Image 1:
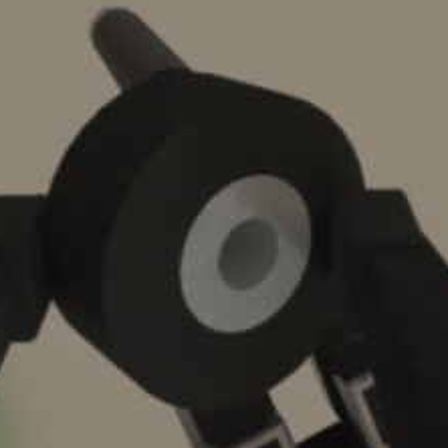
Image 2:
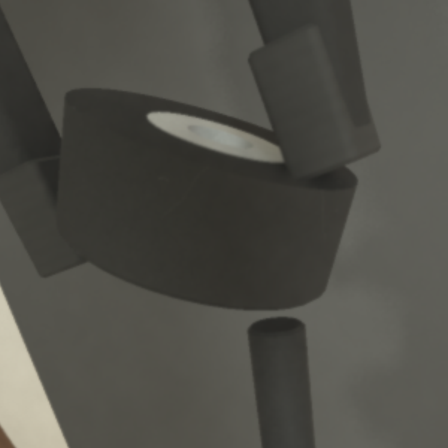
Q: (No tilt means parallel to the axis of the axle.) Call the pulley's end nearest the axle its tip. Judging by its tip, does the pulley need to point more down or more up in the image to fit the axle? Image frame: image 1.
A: up
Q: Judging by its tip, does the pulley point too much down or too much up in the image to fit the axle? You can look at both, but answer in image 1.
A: down
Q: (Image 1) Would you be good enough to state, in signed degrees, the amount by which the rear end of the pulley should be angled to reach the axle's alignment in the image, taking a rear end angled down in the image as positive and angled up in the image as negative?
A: +2.2°
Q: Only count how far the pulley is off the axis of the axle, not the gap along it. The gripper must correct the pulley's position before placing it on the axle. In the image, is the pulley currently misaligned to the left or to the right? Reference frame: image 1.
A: To the left
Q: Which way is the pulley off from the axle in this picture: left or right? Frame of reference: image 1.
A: left
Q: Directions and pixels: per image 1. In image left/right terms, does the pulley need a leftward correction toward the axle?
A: No
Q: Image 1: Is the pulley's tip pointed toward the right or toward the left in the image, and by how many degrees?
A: Toward the left, 20.4°
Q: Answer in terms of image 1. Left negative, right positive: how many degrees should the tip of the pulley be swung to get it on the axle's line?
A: 20.4°
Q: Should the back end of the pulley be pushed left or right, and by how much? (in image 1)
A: Left, 20.4°
